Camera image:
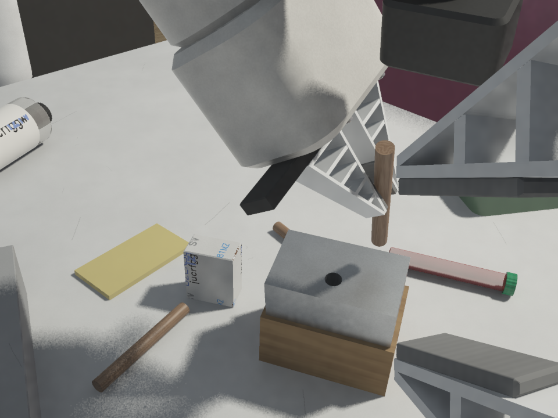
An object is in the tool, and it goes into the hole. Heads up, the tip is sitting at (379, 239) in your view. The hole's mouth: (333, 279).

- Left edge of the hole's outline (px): (324, 278)
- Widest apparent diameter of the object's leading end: 16 px
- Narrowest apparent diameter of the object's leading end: 13 px
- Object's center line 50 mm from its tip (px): (383, 178)
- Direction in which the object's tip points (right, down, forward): [0.10, 0.57, 0.81]
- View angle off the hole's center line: 39°
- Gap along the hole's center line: 14.9 mm
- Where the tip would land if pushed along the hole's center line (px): (376, 259)

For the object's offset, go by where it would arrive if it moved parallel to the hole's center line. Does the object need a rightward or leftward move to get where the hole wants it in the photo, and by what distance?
Leftward, 20.6 mm

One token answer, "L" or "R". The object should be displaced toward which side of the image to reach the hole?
L

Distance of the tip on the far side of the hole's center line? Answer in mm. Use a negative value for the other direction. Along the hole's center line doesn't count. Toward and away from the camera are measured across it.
16.8

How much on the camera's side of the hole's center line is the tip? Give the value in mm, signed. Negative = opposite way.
-16.8

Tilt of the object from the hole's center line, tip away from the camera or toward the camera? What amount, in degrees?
Away, 11°

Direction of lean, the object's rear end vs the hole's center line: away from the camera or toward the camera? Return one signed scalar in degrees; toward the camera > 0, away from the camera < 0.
11

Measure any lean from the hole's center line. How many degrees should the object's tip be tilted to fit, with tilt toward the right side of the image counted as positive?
-3°

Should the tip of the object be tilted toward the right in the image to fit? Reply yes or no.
no
